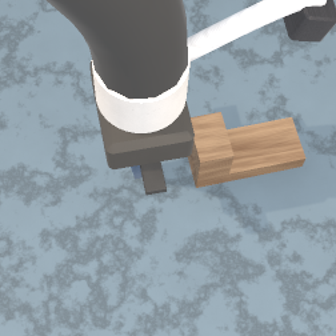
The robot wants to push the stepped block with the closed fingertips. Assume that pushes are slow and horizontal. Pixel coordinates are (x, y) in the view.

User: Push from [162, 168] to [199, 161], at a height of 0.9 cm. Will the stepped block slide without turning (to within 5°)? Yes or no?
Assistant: Yes
